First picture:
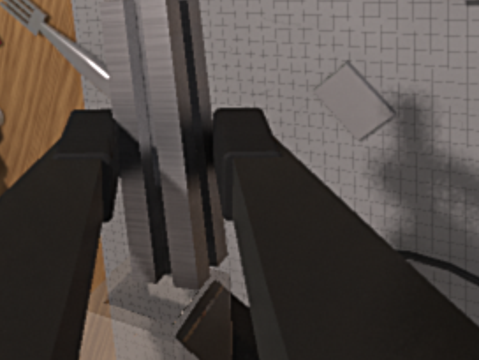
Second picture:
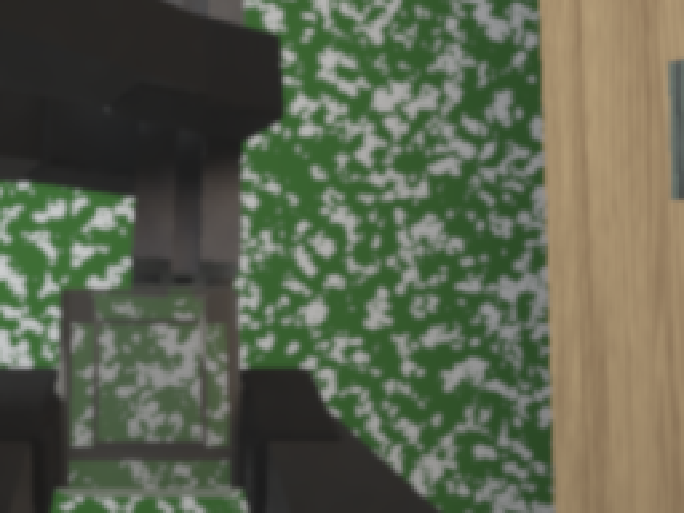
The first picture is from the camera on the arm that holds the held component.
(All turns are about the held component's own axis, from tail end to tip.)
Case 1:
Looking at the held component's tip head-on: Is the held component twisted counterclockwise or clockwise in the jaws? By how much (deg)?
counterclockwise, 28°
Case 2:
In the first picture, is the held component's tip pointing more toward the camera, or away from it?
away
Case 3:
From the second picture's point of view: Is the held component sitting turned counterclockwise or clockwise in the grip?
counterclockwise
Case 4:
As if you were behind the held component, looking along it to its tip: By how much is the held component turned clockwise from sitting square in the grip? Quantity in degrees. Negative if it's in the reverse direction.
28
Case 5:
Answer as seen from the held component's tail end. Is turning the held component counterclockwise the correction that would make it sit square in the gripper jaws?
yes
